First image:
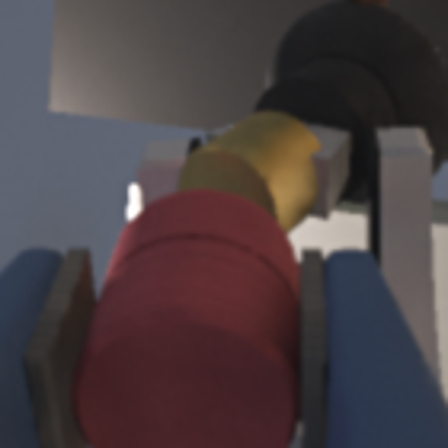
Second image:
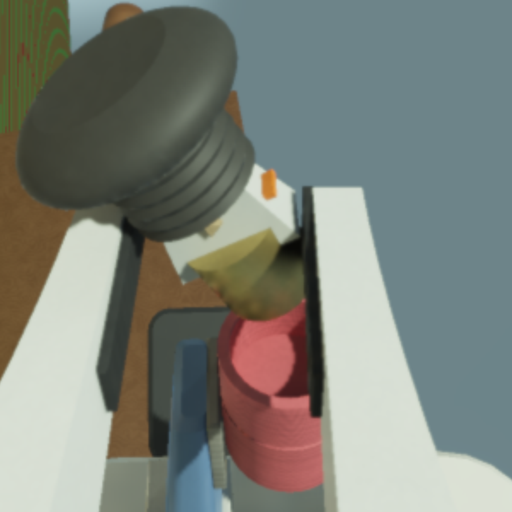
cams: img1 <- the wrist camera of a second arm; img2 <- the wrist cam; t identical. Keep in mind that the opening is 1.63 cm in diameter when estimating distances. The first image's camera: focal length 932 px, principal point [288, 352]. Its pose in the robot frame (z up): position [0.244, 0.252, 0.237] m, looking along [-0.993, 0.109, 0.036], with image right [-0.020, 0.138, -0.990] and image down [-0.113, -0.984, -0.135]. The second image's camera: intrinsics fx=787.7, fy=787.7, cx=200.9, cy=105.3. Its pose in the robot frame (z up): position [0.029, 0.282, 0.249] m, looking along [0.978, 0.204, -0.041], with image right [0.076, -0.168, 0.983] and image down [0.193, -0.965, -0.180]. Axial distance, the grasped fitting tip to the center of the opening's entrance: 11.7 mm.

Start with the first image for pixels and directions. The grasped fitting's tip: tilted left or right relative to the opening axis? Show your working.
Tip at [226, 206]
30 mm back along its center line: [341, 119]
If it were straight, that would be at [238, 116]
The difference has a component of 100.7 px right
At about 7.13 px/mm, that's 100.7 / 7.13 = 14.1 mm
Its tail end leans asin(14.1 / 30) = 28° that way, so its tip points left
So: left
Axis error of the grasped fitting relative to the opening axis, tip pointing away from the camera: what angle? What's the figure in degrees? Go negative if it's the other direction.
7
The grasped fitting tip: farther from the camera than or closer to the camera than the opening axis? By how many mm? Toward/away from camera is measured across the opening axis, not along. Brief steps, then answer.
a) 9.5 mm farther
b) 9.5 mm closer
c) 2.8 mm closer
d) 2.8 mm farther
Tip at [226, 206], opening at [206, 275]
Gap along the axis ≈ 11.7 mm
Pushed straight in, it lands at [220, 253]
Its miss has a component of 23.7 px closer to the camera
Scale that way ≈ 8.33 px/mm
Offset = 23.7 / 8.33 = 2.8 mm
So: c
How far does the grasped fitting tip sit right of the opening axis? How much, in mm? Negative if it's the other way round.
1.2
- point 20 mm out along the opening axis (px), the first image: [217, 196]
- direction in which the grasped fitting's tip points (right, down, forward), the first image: [-0.48, 0.51, -0.71]
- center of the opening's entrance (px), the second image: [286, 344]
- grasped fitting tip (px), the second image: [273, 277]
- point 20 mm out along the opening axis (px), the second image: [287, 251]
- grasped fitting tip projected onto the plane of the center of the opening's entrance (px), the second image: [274, 329]
